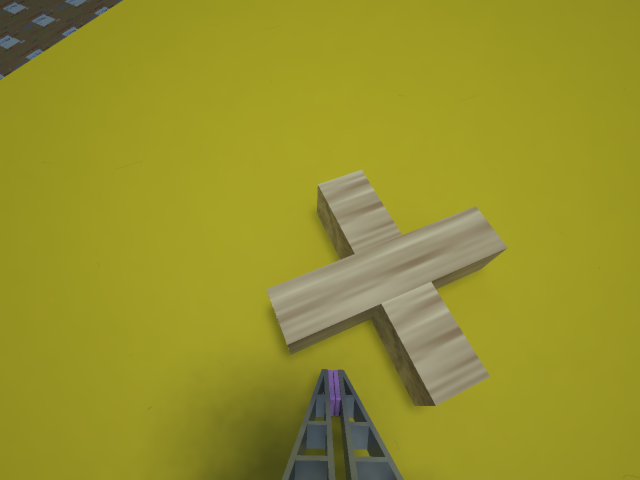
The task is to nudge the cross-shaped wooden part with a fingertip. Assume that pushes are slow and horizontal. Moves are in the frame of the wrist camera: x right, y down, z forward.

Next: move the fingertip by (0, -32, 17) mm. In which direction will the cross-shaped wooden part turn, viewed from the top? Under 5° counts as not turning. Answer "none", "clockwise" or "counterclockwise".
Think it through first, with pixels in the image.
The push goes from (332, 377) to (330, 297).
In the image, it goes mostly up.
The center of mass is at (385, 278).
The push's line passes left of the center of mass.
Pushing up, left of the center of mass, turns it clockwise.
Answer: clockwise
